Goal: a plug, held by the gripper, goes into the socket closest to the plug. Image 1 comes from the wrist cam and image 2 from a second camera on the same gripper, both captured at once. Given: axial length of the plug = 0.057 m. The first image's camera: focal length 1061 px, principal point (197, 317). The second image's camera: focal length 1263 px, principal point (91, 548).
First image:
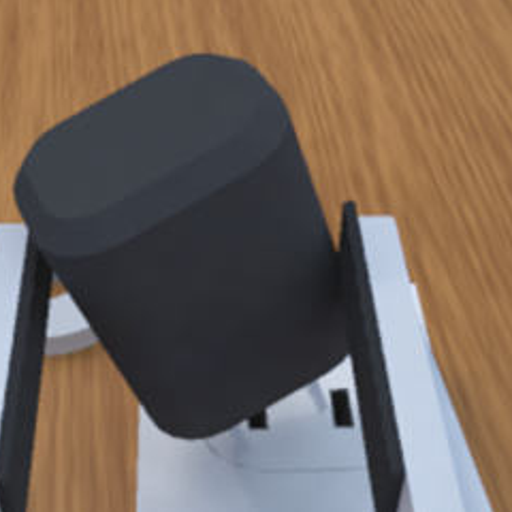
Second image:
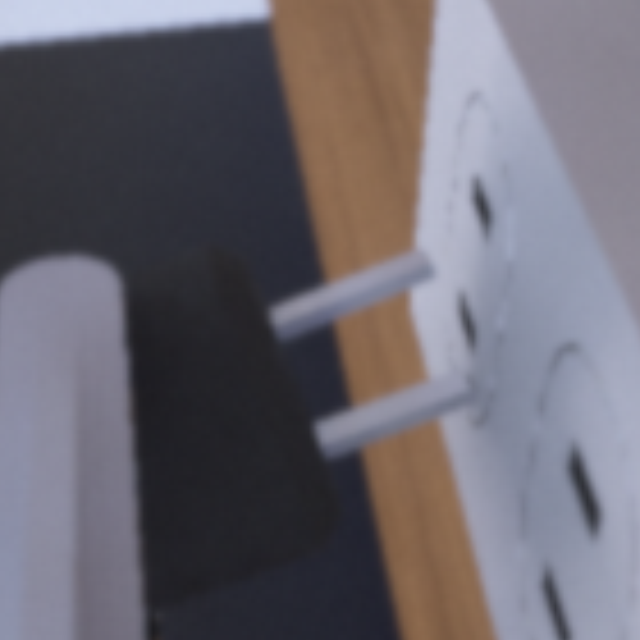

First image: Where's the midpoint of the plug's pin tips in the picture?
(277, 418)
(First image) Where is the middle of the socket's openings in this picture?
(299, 408)
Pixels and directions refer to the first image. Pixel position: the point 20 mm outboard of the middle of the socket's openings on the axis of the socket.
(306, 311)
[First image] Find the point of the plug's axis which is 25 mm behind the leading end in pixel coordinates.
(226, 314)
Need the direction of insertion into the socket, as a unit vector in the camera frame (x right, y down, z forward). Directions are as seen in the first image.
[0.01, 0.73, 0.69]
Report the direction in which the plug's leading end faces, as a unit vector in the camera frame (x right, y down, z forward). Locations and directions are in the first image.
[0.32, 0.61, 0.73]
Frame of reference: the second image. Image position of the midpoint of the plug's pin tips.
(451, 323)
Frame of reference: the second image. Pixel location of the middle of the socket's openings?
(473, 265)
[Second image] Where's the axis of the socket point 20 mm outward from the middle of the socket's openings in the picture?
(259, 282)
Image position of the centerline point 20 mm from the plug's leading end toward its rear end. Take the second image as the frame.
(251, 402)
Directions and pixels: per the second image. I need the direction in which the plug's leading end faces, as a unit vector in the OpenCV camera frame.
[0.91, -0.34, -0.24]
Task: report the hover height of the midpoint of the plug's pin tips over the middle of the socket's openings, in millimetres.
2
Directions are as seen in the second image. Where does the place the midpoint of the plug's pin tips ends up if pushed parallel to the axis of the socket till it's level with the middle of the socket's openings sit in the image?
(477, 322)
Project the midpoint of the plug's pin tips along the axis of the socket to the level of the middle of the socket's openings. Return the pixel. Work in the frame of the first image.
(277, 429)
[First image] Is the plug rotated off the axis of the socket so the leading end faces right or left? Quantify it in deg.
17° right
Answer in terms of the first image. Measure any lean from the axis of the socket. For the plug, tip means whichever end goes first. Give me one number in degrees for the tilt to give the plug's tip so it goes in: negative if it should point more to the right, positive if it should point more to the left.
+17°
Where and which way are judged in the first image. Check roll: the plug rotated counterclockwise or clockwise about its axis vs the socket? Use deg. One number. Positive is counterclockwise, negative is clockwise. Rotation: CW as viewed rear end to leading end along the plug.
21
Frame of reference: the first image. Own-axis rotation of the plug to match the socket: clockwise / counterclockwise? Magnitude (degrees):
21° clockwise
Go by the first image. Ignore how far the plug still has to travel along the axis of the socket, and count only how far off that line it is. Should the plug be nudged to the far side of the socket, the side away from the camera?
Yes
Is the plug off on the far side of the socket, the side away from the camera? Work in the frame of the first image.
No
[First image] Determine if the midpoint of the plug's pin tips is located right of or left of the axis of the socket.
Left
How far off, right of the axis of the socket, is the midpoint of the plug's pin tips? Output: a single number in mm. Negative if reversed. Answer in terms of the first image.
-3
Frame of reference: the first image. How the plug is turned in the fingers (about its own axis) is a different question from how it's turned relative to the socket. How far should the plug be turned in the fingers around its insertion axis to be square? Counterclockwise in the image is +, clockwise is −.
-22°
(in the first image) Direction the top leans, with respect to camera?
Toward the camera.
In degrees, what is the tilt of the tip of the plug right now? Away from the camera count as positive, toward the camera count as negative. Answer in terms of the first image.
+9°
